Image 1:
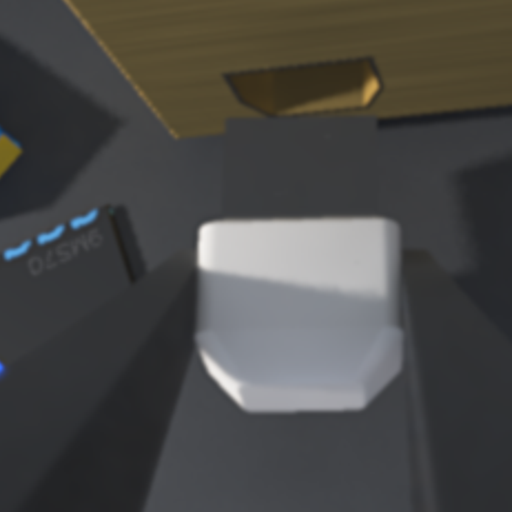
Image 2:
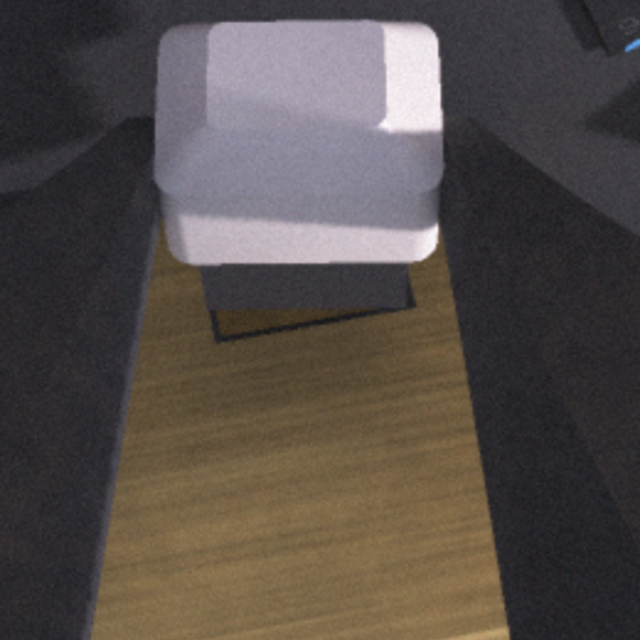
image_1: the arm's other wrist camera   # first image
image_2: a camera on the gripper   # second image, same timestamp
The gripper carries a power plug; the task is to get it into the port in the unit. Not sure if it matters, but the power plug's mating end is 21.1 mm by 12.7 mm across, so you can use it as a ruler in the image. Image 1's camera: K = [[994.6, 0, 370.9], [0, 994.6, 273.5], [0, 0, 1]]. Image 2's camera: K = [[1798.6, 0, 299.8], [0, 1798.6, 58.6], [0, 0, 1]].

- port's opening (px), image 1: [308, 90]
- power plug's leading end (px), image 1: [303, 140]
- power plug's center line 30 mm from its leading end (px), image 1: [302, 331]
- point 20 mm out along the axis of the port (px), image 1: [306, 209]
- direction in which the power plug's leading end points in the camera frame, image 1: [-0.02, -0.91, 0.42]
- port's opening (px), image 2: [304, 269]
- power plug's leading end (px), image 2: [305, 254]
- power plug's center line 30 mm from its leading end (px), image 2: [299, 122]
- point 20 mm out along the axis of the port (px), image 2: [302, 177]
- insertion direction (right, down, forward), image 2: [0.01, 0.58, 0.82]
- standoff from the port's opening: 10.7 mm
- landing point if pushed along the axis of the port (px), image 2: [306, 301]
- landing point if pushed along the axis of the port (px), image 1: [304, 76]
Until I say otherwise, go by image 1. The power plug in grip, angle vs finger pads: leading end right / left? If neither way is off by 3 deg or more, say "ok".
ok
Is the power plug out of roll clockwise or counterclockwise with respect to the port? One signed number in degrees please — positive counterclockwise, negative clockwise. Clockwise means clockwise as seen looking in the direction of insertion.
-11
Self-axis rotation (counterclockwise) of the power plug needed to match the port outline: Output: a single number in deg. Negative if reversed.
11
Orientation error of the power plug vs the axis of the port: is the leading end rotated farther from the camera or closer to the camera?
farther
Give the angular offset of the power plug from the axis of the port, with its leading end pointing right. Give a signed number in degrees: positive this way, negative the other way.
0
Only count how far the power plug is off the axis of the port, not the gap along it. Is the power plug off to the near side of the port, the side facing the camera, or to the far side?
near
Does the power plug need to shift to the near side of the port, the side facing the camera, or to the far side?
far
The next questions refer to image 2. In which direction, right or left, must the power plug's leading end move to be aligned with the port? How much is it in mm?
left, 0.2 mm
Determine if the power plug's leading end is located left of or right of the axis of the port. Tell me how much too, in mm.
right, 0.2 mm
